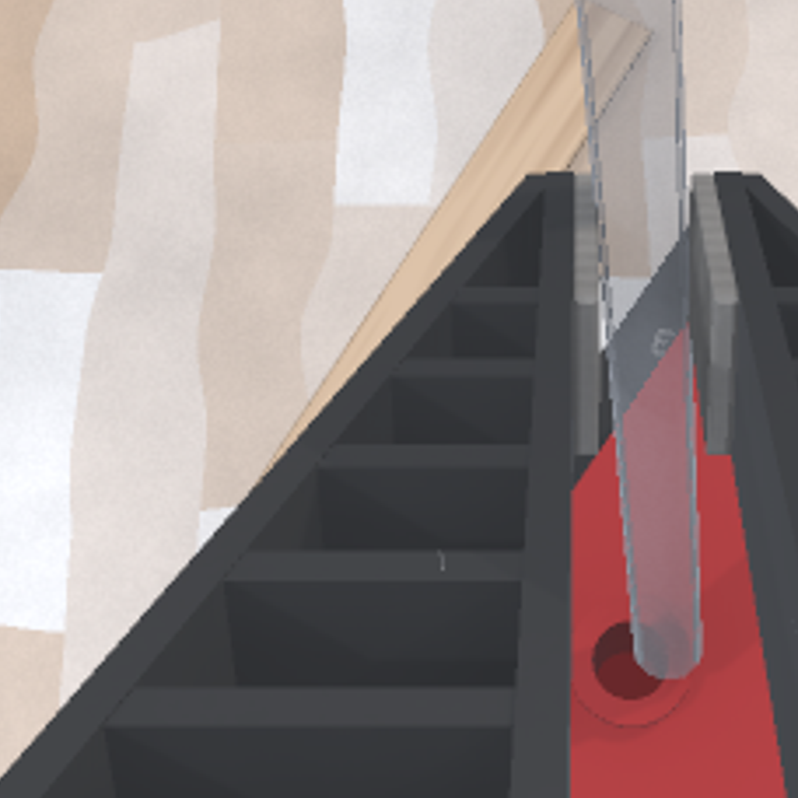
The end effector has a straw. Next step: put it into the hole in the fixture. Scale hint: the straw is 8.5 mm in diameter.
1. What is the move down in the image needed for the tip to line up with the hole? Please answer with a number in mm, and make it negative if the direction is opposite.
1
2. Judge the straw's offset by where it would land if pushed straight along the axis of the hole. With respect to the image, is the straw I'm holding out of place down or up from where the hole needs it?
up
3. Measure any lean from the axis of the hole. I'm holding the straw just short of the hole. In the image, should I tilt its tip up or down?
Up
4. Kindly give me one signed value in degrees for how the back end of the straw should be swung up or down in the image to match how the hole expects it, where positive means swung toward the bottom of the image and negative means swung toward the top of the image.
+24°
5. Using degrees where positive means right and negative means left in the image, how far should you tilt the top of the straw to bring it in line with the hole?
3°
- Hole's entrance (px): [630, 660]
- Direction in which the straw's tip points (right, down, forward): [0.07, 0.74, 0.67]
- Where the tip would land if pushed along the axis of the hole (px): [667, 651]
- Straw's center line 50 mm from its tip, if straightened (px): [687, 576]
